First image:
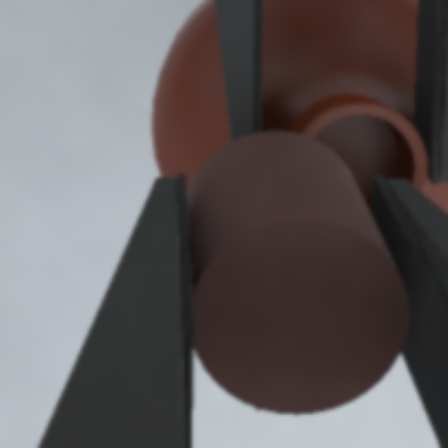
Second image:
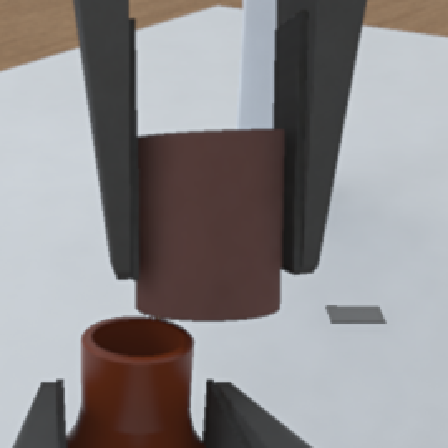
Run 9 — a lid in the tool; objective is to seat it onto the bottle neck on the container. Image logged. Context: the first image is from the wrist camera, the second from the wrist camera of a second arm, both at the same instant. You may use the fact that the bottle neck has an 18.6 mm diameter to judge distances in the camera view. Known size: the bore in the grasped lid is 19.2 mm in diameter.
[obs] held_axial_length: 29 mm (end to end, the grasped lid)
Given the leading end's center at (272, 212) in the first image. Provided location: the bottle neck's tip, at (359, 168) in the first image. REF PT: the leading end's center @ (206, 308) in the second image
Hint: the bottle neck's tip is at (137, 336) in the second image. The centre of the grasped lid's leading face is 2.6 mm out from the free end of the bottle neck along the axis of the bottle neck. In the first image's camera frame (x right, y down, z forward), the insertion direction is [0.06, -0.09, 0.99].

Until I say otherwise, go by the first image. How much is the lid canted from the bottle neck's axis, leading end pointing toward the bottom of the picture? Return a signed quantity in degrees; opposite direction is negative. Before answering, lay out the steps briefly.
Leading end at (272, 212)
20 mm back along its center line: (289, 282)
If it were straight, that would be at (286, 249)
The difference has a component of 34.3 px toward the bottom of the picture
At about 8.31 px/mm, that's 34.3 / 8.31 = 4.1 mm
Its back end leans asin(4.1 / 20) = 12° that way, so its leading end points toward the top of the picture
Final answer: -12

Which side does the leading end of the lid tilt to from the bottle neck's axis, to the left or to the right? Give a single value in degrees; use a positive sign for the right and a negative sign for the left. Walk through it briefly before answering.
Leading end at (272, 212)
20 mm back along its center line: (289, 282)
If it were straight, that would be at (286, 249)
The difference has a component of 3.9 px to the right
At about 8.54 px/mm, that's 3.9 / 8.54 = 0.5 mm
Its back end leans asin(0.5 / 20) = 1° that way, so its leading end points to the left
Final answer: -1

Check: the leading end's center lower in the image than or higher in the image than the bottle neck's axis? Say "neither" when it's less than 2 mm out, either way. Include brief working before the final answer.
Leading end at (272, 212), bottle neck at (359, 168)
Gap along the axis ≈ 2.6 mm
Pushed straight on, it lands at (270, 208)
Its miss has a component of 41.6 px toward the bottom of the picture
Scale that way ≈ 7.08 px/mm
Offset = 41.6 / 7.08 = 5.9 mm
Final answer: lower
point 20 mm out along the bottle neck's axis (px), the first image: (388, 196)
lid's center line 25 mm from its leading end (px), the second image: (207, 158)
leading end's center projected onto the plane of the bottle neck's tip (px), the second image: (205, 322)

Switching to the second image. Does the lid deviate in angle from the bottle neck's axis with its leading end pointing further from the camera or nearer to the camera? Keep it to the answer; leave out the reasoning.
nearer

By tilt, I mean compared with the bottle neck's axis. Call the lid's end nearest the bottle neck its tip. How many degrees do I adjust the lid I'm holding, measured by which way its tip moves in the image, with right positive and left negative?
-3°

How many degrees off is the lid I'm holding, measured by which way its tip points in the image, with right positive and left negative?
3°
